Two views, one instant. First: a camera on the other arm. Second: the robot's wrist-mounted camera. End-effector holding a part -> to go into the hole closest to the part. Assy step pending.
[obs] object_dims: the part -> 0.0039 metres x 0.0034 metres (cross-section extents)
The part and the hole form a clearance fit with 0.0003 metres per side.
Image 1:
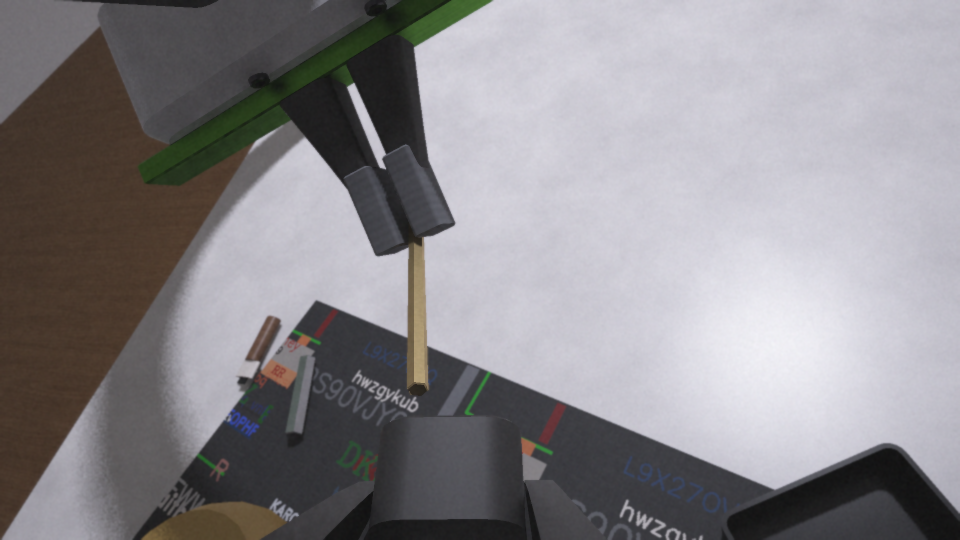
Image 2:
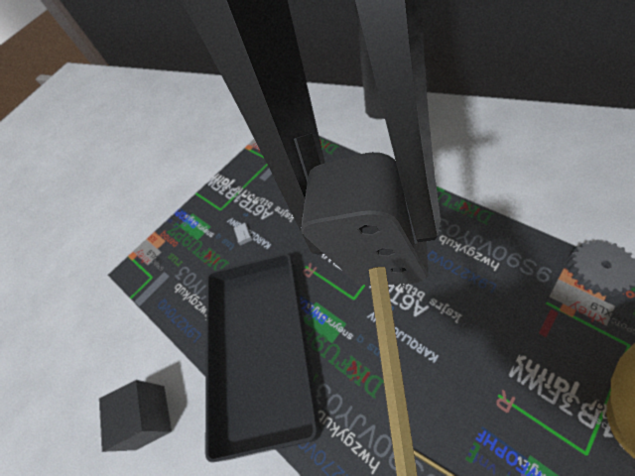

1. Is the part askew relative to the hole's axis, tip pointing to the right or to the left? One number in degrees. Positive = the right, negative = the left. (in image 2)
-9
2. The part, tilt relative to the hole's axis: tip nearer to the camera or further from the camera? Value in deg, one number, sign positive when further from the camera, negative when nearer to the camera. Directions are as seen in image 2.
-9
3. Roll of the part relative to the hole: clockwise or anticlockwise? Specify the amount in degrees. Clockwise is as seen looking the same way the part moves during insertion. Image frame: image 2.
Clockwise, 13°
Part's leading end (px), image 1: [417, 390]
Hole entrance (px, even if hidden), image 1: [424, 434]
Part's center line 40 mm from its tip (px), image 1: [416, 259]
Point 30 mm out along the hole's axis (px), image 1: [434, 294]
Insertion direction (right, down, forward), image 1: [-0.01, 0.74, -0.67]
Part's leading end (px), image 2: [377, 268]
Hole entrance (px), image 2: [368, 230]
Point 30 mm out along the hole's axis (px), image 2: [363, 375]
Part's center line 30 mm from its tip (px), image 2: [400, 429]
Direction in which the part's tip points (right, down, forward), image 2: [-0.09, -0.94, 0.32]
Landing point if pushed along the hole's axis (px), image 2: [378, 231]
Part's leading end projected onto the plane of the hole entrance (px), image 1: [413, 437]
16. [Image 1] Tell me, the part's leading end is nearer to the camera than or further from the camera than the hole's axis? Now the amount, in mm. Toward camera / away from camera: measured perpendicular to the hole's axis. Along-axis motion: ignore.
Further, 1.2 mm
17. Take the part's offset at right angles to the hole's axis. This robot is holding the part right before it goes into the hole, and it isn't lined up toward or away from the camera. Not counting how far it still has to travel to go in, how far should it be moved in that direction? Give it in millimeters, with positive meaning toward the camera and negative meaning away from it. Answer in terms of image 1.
+1.2 mm
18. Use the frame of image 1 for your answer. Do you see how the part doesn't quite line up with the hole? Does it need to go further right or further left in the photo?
It needs to go further right.
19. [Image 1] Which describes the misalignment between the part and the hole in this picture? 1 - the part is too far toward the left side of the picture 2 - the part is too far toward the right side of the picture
1
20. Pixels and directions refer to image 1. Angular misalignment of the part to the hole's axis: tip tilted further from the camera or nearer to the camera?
Nearer
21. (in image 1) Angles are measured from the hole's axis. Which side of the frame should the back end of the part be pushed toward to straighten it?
Right
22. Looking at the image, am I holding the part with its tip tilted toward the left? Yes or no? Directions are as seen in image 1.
No
